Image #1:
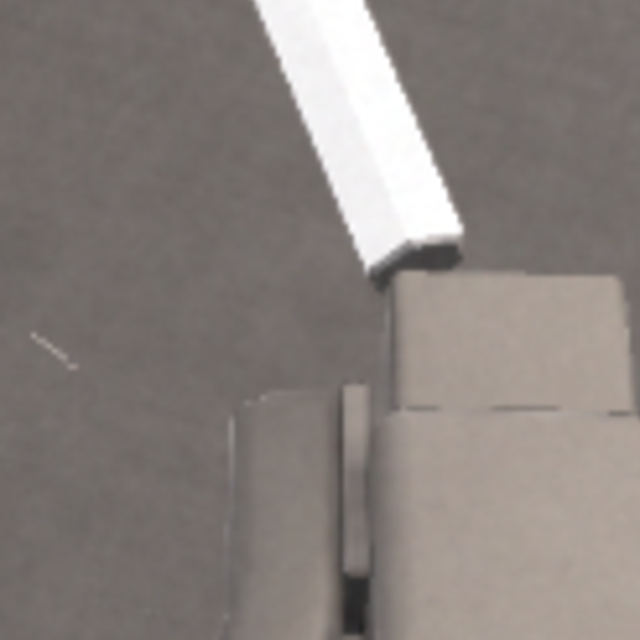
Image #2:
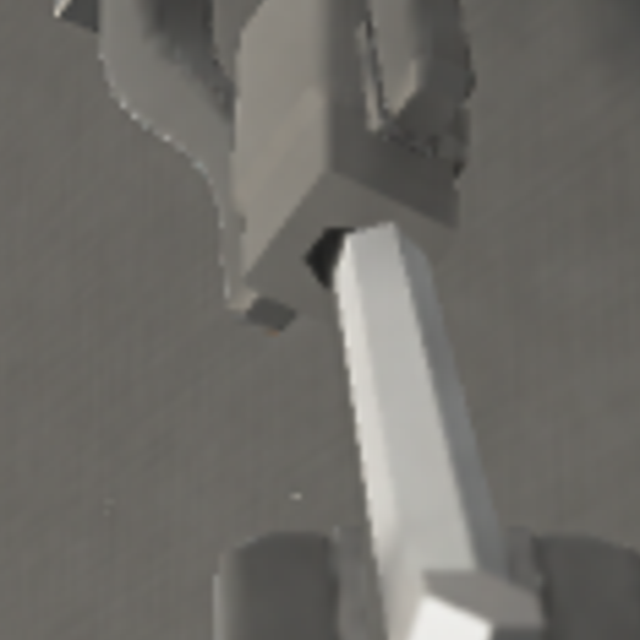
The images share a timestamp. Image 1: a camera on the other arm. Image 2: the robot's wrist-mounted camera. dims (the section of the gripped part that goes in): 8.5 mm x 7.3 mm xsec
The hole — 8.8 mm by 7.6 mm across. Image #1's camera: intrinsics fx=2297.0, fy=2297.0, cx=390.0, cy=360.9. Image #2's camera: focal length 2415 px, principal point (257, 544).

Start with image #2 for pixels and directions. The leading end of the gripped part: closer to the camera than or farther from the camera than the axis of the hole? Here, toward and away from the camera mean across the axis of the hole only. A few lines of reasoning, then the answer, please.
Image #2: tip at (380, 263), hole at (349, 259)
Image #1: tip at (420, 267), hole at (497, 338)
Let g be the gap along the axis, d the offset away from image #2's camera, and s the offset to the right in image #2
s ≈ 2.9 mm
In image #2 it looks 0.4 mm out along the axis: 0.63 g + 0.78 d - 0.01 s = 0.4
In image #1 it looks 5.5 mm out along the axis: 0.81 g - 0.38 d - 0.45 s = 5.5
Solving: g = 6.3 mm, d = -4.5 mm
Final answer: Closer
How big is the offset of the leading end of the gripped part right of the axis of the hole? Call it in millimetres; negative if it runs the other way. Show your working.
Tip at (380, 263), hole at (349, 259)
Gap along the axis ≈ 6.3 mm
Pushed straight in, it lands at (379, 221)
Its miss has a component of 30.5 px right
Scale that way ≈ 10.6 px/mm
Offset = 30.5 / 10.6 = 2.9 mm
Final answer: 2.9
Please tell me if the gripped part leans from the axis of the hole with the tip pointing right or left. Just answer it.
Left
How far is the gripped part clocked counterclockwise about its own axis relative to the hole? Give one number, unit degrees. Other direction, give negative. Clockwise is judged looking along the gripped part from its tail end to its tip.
15
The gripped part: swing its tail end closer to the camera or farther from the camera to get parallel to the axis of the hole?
Farther
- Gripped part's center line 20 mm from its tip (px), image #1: (326, 46)
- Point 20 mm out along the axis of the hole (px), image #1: (485, 126)
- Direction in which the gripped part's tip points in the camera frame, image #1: [0.35, 0.85, -0.39]
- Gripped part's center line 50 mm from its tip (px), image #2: (420, 462)
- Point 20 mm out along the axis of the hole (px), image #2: (349, 399)
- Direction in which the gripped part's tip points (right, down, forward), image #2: [-0.01, -0.40, 0.92]
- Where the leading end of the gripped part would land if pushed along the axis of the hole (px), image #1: (422, 337)
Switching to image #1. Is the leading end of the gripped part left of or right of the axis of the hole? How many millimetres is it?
Left, 5.3 mm
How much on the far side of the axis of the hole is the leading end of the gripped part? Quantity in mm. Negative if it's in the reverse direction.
-0.6
